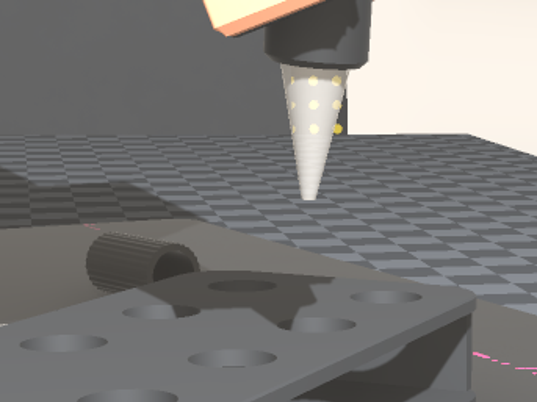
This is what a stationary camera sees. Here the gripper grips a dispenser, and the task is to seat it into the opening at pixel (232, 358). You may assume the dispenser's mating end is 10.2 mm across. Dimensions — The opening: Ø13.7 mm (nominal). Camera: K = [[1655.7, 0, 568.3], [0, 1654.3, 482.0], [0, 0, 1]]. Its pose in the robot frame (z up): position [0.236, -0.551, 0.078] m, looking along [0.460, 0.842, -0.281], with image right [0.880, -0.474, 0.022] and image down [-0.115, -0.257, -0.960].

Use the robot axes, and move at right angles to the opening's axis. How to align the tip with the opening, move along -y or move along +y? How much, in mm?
+y, 8.9 mm

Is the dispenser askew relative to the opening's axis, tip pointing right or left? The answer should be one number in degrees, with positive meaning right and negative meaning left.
-4

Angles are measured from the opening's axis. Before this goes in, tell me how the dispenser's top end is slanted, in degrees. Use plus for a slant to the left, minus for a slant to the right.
-4°

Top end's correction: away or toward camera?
away

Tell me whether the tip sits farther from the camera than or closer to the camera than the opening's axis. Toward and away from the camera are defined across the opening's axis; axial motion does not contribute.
Closer

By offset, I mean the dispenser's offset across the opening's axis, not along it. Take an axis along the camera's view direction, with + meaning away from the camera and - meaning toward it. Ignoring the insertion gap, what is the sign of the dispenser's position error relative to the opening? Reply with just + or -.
-

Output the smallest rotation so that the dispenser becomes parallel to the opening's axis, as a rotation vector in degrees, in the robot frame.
[-6, -2, 0]

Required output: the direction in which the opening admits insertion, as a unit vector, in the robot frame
[0.00, 0.00, -1.00]

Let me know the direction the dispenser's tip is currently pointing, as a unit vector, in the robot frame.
[-0.04, 0.10, -0.99]
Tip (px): (308, 198)
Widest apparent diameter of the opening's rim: 89 px
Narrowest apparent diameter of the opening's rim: 18 px
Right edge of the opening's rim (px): (276, 357)
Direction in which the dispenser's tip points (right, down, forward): [-0.11, 0.93, 0.35]
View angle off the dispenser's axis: 78 deg
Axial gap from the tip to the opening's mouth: 25.3 mm
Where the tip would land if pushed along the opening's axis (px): (312, 364)
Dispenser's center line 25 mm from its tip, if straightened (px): (304, 25)
